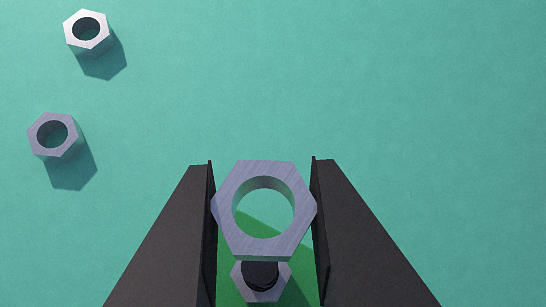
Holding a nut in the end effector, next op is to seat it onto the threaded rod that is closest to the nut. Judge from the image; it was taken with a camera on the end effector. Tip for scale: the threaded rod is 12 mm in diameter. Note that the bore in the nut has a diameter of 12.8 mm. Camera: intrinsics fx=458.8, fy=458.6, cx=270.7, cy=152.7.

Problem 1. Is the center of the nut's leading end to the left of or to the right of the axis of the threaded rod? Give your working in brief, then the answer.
Leading end at [264, 216], threaded rod at [259, 265]
Gap along the axis ≈ 45.5 mm
Pushed straight on, it lands at [265, 248]
Its miss has a component of 6.4 px to the right
Scale that way ≈ 3.22 px/mm
Offset = 6.4 / 3.22 = 2.0 mm
Final answer: Right
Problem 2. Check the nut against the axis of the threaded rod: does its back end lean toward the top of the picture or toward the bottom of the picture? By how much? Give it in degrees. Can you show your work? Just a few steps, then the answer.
Leading end at [264, 216]
10 mm back along its center line: [263, 206]
If it were straight, that would be at [263, 205]
The difference has a component of 0.9 px toward the bottom of the picture
At about 4.92 px/mm, that's 0.9 / 4.92 = 0.2 mm
Its back end leans asin(0.2 / 10) = 1° that way, so its leading end points toward the top of the picture
Final answer: 1° down
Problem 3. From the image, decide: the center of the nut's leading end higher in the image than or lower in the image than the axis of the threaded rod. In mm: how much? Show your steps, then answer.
Leading end at [264, 216], threaded rod at [259, 265]
Gap along the axis ≈ 45.5 mm
Pushed straight on, it lands at [265, 248]
Its miss has a component of 17.6 px toward the top of the picture
Scale that way ≈ 3.28 px/mm
Offset = 17.6 / 3.28 = 5.4 mm
Final answer: 5.4 mm higher
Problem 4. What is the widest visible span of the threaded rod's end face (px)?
38
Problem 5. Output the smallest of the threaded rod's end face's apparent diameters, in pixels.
37
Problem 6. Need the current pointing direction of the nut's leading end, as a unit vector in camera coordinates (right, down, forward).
[0.00, 0.33, 0.94]
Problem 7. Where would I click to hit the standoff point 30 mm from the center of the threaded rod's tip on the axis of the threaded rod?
[256, 251]
